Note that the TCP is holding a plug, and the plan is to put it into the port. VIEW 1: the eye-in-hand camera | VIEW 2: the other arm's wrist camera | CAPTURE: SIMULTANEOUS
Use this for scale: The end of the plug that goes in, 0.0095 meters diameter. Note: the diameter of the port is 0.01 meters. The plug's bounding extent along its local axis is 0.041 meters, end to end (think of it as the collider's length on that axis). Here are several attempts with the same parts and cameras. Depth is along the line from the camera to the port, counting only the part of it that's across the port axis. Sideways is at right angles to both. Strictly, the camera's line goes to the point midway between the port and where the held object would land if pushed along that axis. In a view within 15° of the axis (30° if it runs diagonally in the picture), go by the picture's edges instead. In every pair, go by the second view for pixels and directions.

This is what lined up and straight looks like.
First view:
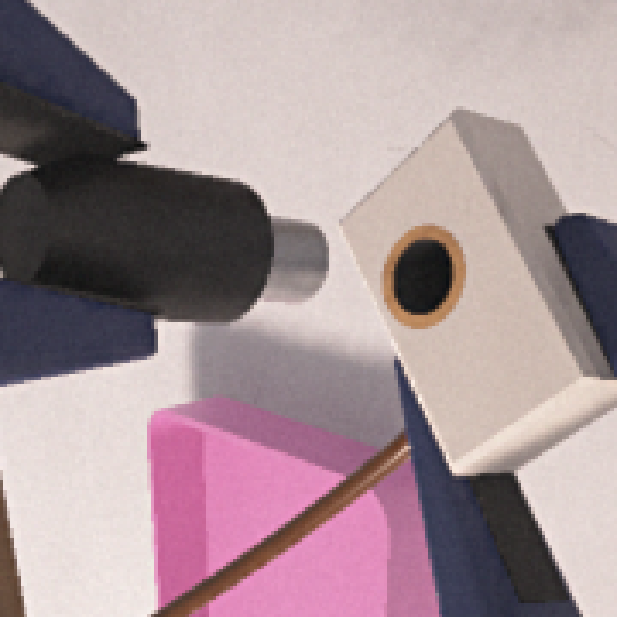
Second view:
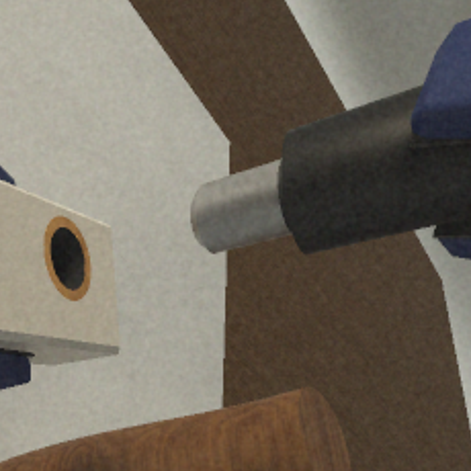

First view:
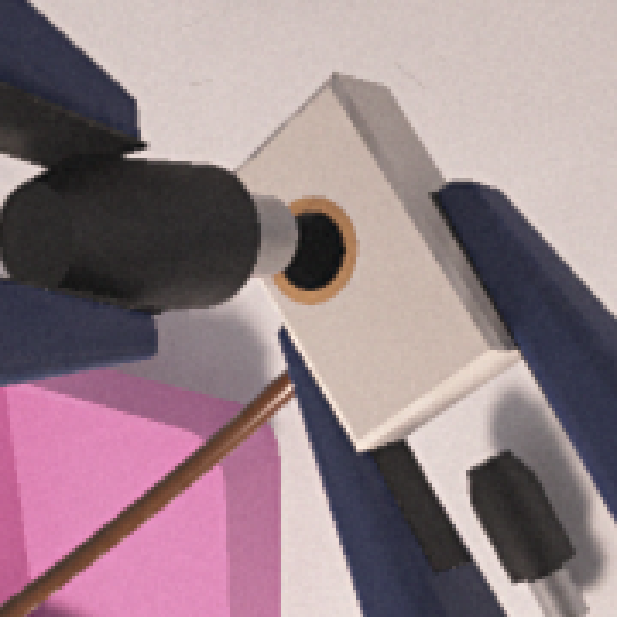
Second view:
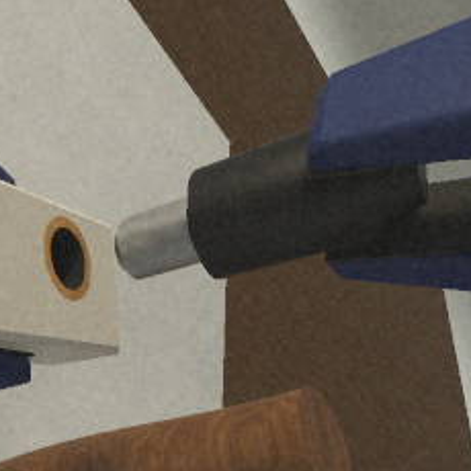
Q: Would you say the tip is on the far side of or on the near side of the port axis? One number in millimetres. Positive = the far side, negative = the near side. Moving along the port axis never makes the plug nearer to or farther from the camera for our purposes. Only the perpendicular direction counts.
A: 1.3
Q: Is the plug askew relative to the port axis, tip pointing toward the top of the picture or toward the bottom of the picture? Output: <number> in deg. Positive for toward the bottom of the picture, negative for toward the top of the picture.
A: 2
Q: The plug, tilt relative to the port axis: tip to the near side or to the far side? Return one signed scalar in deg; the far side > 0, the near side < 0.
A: -1

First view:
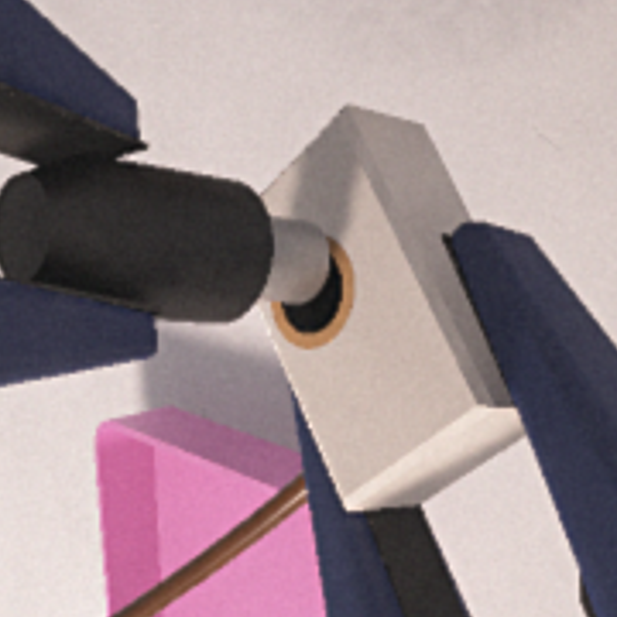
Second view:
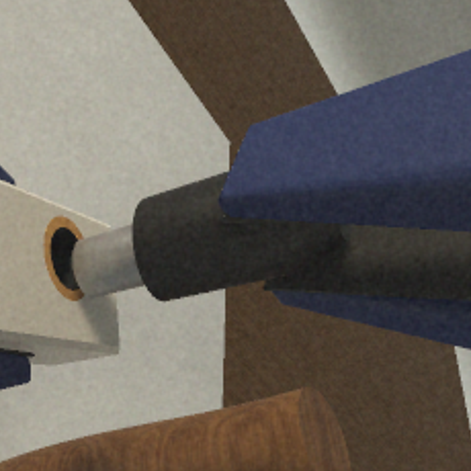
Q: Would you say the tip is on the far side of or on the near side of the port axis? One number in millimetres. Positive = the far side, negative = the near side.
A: 2.5
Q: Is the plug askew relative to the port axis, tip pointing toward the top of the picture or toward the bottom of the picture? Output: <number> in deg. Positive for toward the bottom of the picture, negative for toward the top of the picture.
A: 0
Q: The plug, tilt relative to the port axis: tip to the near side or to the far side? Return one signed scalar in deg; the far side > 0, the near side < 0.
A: 0
